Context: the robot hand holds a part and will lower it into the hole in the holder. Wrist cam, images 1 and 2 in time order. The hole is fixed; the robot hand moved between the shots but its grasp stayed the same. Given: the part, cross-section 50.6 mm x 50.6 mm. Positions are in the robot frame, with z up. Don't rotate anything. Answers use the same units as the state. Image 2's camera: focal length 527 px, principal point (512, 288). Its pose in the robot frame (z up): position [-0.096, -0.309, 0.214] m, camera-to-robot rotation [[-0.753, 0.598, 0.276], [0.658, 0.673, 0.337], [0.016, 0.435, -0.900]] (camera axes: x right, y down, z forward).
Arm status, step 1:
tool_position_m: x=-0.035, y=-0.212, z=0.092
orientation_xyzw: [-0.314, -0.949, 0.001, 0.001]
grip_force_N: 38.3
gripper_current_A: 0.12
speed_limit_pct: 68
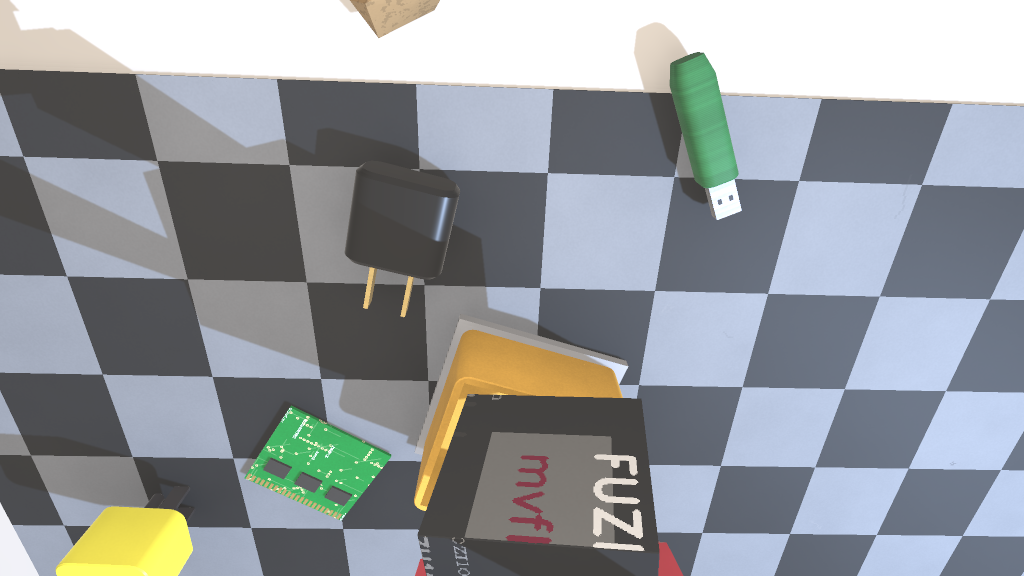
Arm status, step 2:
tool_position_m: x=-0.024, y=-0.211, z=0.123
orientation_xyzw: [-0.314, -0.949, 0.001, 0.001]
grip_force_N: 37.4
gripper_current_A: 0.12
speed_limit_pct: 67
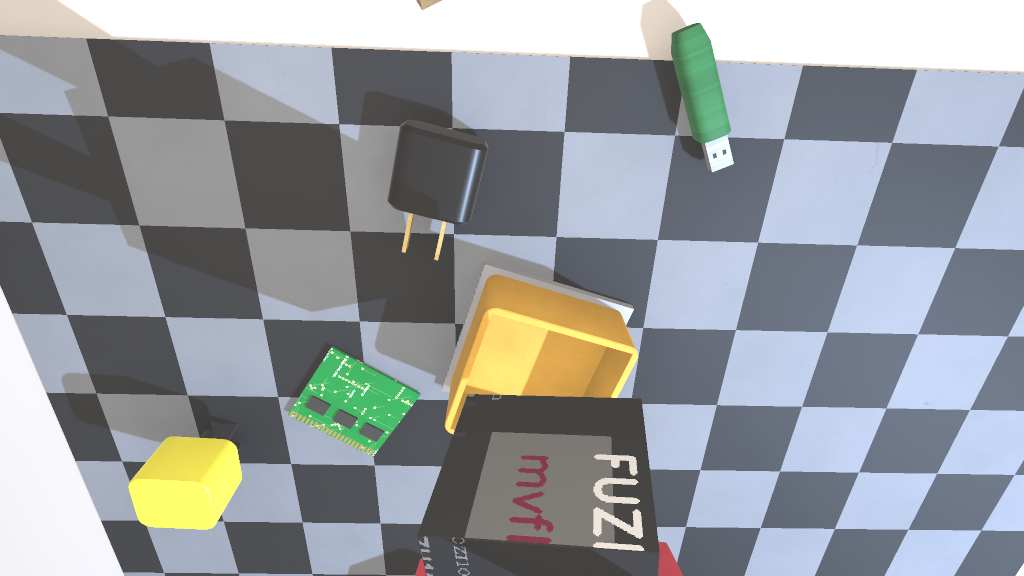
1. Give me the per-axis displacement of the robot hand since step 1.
x=0.011, y=0.001, z=0.031
